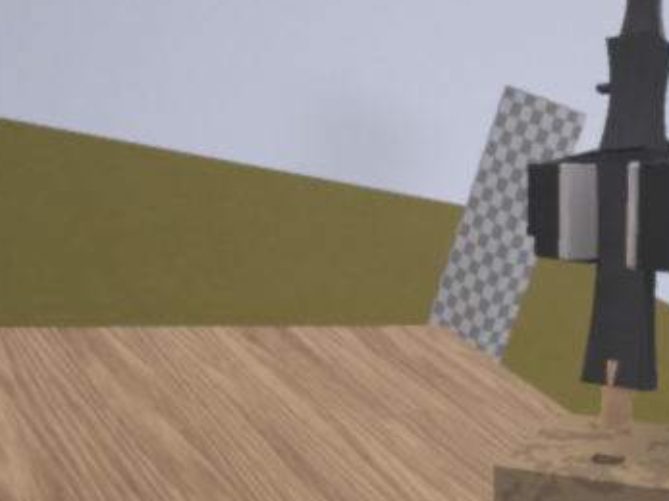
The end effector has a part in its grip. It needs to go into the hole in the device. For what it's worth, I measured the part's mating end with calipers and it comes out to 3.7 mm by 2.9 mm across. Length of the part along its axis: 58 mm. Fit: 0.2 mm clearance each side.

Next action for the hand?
Swing the part's rear end 2 degrees to the left and 9 degrees toward the viewer, pivoting on its tip. Roll it 18 degrees anticlockwise, as seen from its rear end. Shift the part 0.8 mm to the left and 0.9 mm toward the viewer. Then guide it straight in.
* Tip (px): (615, 427)
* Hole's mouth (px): (608, 458)
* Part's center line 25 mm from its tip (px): (629, 220)
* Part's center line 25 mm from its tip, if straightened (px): (621, 218)
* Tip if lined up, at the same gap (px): (608, 429)
